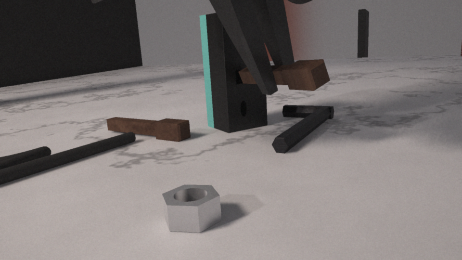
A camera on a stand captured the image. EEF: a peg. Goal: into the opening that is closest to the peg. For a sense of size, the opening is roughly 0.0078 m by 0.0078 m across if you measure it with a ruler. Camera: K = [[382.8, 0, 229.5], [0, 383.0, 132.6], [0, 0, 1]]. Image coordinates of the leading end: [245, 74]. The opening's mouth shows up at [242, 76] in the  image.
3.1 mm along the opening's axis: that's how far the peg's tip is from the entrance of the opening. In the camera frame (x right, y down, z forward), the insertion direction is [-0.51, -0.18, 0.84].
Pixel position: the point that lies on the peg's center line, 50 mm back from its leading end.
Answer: [302, 75]
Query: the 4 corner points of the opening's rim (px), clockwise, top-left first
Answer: [235, 70], [247, 69], [248, 82], [236, 84]
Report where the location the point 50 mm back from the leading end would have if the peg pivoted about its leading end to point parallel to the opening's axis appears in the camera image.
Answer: [303, 80]
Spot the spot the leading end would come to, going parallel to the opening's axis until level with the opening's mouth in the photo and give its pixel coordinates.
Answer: [242, 74]
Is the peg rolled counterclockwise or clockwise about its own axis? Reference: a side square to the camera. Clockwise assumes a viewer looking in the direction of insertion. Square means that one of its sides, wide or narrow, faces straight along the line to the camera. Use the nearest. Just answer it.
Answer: counterclockwise
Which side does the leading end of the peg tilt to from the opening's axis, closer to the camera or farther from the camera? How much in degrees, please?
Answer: farther, 1.4 degrees
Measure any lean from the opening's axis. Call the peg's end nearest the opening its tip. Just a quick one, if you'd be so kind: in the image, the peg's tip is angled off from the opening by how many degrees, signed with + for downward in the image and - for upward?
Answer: +2.5°
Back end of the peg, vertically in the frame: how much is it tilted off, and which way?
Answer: 2.5°, up
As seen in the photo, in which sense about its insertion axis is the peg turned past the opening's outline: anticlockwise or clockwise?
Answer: anticlockwise
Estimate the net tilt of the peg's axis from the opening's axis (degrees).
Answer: 2.9 degrees
